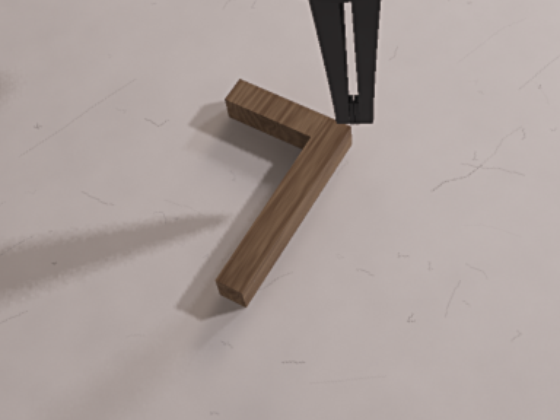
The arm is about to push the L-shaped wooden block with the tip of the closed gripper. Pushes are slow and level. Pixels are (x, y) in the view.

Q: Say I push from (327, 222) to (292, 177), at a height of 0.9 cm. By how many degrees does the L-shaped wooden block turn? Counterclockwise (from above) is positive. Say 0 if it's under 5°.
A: 0
